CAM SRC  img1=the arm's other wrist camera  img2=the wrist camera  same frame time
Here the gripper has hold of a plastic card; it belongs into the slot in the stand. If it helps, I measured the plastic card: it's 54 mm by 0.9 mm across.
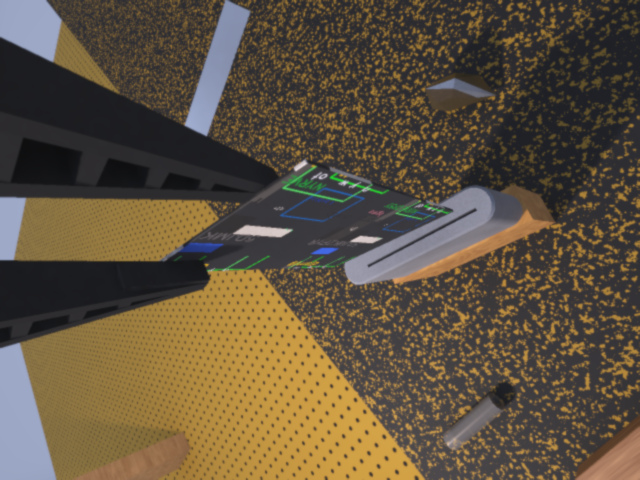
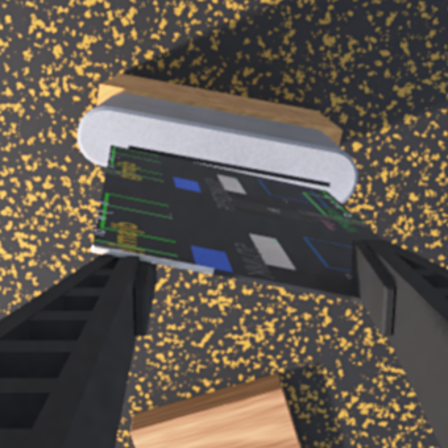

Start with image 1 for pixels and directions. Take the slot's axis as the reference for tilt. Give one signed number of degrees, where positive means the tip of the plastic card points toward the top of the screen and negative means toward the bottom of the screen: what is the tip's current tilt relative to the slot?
-2.7

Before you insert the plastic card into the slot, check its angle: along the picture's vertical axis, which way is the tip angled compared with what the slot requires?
Down

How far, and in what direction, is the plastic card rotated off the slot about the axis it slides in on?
2.3 degrees clockwise

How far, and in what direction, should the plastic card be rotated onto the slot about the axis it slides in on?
2.3 degrees counterclockwise

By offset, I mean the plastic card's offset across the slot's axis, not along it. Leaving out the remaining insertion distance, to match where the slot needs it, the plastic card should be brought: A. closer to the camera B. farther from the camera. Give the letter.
A

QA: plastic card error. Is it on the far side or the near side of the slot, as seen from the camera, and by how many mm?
Far side, 3.5 mm

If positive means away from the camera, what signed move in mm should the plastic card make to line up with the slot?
-3.5 mm

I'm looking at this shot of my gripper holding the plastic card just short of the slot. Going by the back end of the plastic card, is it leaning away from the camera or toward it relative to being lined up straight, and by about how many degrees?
Toward the camera, 4.6°

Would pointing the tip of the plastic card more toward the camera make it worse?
No

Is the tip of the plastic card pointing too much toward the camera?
No

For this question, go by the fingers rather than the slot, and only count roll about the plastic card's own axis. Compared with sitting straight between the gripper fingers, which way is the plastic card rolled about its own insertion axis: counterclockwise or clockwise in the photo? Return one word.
clockwise

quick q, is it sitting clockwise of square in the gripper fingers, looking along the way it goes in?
yes
